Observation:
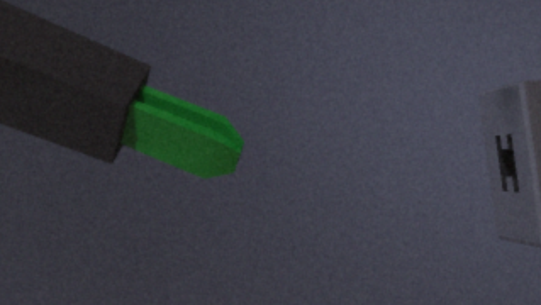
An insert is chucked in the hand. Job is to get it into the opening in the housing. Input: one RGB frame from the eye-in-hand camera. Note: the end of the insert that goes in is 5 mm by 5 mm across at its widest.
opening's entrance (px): [507, 163]
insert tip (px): [239, 157]
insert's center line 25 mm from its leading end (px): [17, 67]
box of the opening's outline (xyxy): [496, 134, 518, 192]
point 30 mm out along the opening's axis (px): [179, 145]
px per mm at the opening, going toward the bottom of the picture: 11.0
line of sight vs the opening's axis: 75.3°
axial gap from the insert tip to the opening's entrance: 24.1 mm
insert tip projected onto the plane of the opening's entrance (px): [504, 171]
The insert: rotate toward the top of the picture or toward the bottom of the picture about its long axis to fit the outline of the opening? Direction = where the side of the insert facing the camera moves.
up
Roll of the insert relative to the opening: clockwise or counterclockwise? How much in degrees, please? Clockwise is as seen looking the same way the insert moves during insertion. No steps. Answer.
clockwise, 33.7°
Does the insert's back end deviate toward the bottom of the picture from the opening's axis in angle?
no
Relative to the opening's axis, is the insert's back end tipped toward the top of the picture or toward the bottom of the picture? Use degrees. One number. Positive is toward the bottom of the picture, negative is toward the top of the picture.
-20.0
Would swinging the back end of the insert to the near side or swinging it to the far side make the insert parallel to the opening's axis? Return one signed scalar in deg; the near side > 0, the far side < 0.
5.0
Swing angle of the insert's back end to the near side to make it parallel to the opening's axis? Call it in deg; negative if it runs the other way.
5.0
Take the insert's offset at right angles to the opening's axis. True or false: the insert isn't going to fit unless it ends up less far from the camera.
True
